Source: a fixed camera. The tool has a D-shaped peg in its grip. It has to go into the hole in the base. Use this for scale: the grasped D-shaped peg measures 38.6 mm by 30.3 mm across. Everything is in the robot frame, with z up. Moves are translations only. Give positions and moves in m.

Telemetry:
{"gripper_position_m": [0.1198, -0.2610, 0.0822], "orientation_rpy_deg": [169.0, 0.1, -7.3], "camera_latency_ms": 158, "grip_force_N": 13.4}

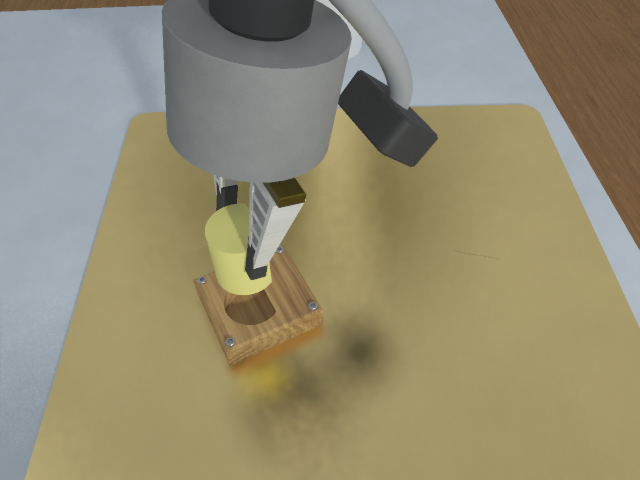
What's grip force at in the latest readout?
13.4 N
